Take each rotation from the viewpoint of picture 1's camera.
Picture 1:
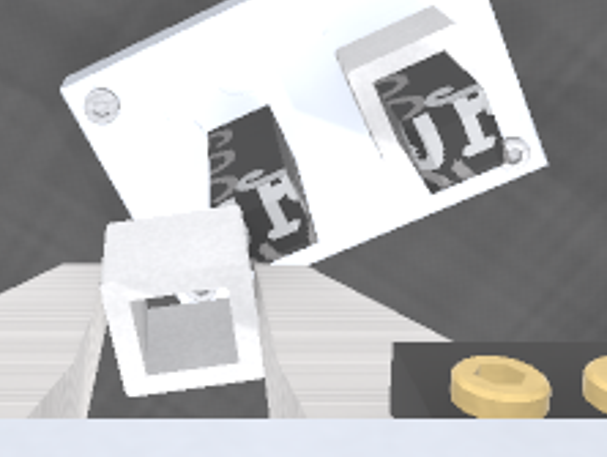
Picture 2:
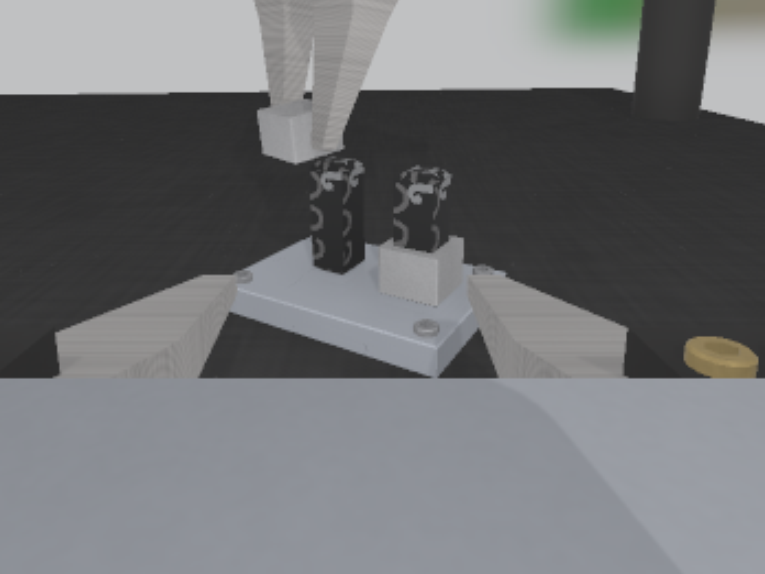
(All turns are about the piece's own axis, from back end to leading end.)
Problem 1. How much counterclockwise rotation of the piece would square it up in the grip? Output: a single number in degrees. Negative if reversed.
-8

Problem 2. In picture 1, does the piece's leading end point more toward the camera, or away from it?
Away

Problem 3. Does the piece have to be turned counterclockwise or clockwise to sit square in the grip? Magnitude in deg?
Clockwise, 8°
